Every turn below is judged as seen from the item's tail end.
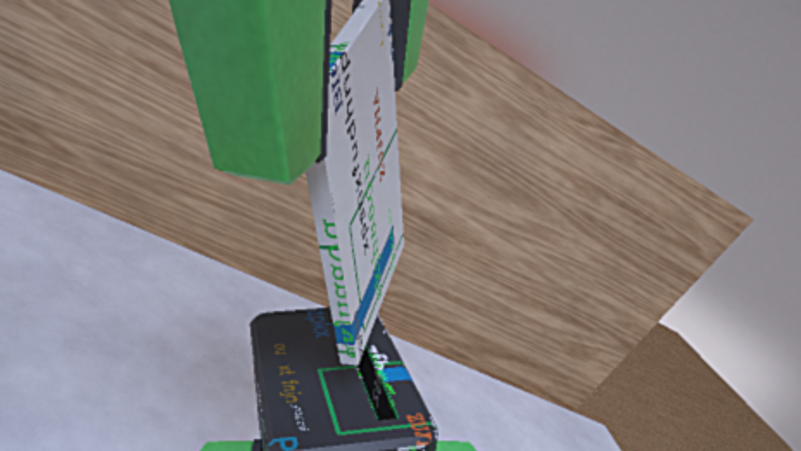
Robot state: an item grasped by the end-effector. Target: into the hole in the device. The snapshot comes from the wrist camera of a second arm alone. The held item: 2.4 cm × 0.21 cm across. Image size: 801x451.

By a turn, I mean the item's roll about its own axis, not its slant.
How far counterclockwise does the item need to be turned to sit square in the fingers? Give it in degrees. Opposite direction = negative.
0
